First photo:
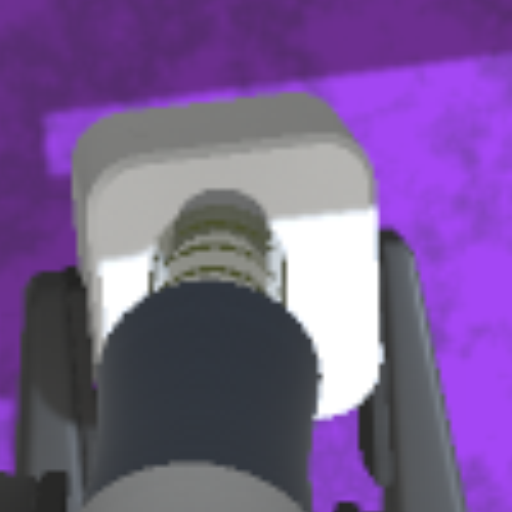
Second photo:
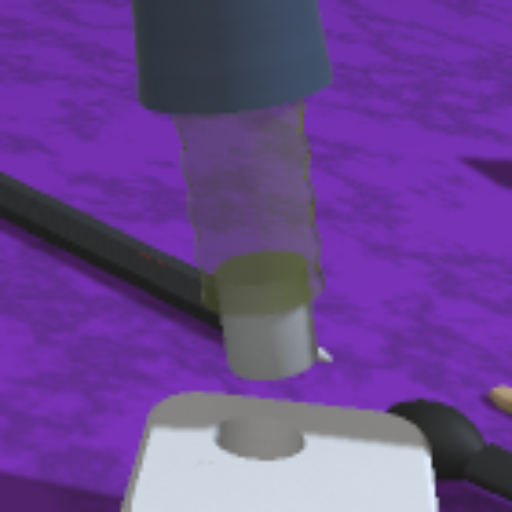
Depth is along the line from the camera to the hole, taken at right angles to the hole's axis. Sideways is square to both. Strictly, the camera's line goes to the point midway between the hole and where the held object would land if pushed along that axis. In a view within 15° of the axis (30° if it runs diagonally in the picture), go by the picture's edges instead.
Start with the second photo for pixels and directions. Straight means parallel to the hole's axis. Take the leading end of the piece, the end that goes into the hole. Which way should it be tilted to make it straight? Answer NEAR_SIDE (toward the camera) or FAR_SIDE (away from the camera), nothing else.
NEAR_SIDE
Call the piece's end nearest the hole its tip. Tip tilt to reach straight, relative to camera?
2° toward the camera.
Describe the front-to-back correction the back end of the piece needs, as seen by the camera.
Leaning away from the camera
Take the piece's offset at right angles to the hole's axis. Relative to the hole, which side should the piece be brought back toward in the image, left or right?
Left
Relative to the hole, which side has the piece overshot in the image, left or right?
Right
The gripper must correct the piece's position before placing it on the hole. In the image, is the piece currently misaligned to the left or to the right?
To the right
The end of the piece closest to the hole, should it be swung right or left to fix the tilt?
It should be swung left.
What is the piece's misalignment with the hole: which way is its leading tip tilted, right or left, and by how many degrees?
Right, 13 degrees
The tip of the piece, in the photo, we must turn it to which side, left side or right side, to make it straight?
left
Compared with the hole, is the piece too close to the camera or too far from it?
Too far
